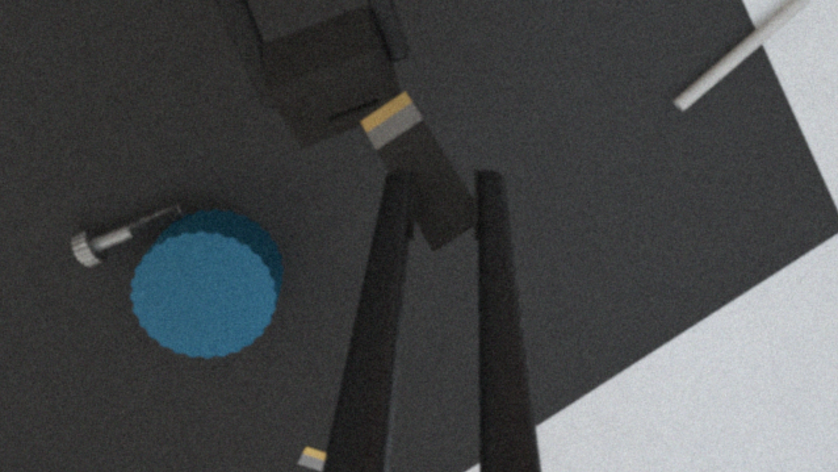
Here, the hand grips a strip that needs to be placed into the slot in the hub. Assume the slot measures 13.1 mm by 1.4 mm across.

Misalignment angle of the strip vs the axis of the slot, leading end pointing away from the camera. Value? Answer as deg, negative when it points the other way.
-4
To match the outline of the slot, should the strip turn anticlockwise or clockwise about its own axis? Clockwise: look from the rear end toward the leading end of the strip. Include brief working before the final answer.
Across its leading end, its midline runs from (361, 122) to (406, 92)
Matched to the slot, that would run from (359, 120) to (407, 94)
So it's rolled about 8° anticlockwise
=> Clockwise
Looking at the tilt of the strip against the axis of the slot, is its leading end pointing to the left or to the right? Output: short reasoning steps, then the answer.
Leading end at (383, 107)
30 mm back along its center line: (436, 197)
If it were straight, that would be at (404, 199)
The difference has a component of 33.0 px to the right
At about 4.92 px/mm, that's 33.0 / 4.92 = 6.7 mm
Its rear end leans asin(6.7 / 30) = 13° that way, so its leading end points to the left
=> Left
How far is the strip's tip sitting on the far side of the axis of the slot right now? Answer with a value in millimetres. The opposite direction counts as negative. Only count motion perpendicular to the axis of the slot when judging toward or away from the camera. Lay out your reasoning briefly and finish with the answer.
Leading end at (383, 107), slot at (353, 110)
Gap along the axis ≈ 11.4 mm
Pushed straight in, it lands at (377, 78)
Its miss has a component of 28.1 px nearer to the camera
Scale that way ≈ 3.3 px/mm
Offset = 28.1 / 3.3 = 8.5 mm
=> -8.5
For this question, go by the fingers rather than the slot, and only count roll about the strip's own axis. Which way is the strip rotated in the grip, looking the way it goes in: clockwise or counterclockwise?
counterclockwise
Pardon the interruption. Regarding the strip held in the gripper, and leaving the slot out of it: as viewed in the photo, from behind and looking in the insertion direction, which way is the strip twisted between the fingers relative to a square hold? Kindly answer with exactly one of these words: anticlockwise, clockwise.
anticlockwise
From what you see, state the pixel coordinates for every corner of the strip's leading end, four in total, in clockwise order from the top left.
(360, 121), (405, 91), (406, 93), (362, 123)
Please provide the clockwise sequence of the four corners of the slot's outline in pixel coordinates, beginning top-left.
(327, 118), (377, 99), (379, 103), (329, 122)
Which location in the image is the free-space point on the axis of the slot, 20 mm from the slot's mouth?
(362, 165)
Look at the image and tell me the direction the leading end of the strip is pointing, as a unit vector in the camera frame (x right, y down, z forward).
[-0.45, -0.69, 0.57]
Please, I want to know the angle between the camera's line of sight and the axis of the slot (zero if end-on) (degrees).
39
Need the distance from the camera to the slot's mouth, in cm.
18.1 cm
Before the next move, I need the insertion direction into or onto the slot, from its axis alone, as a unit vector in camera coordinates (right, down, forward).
[-0.24, -0.70, 0.67]
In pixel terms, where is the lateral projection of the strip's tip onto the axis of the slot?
(358, 140)
